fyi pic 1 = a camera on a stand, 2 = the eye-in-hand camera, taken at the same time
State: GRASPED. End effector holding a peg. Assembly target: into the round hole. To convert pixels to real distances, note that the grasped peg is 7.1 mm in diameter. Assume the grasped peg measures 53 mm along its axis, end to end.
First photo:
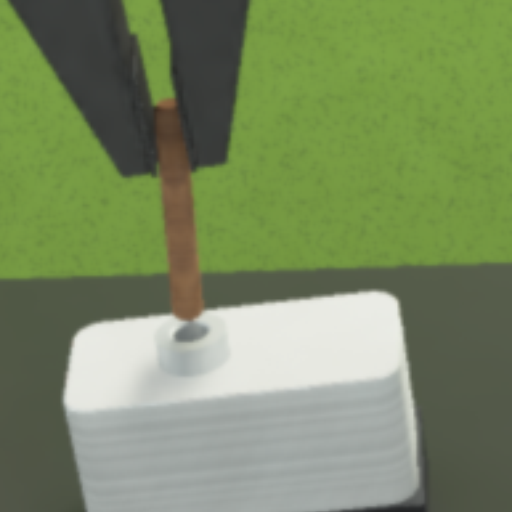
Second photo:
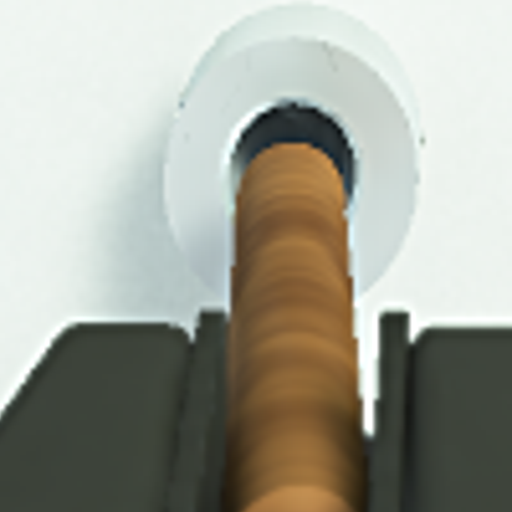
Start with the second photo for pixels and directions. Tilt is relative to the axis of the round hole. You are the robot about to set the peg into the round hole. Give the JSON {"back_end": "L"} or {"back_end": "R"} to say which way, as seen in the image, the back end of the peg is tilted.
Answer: {"back_end": "R"}
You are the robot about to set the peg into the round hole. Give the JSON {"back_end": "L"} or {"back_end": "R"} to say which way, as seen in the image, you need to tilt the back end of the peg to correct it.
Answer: {"back_end": "L"}
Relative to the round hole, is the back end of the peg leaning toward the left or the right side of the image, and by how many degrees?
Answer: Toward the right side, 3.6 degrees
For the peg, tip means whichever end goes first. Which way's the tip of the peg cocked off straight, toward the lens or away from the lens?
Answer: Away
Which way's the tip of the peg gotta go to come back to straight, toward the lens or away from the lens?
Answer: Toward
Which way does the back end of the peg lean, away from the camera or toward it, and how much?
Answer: Toward the camera, 4.6 degrees.
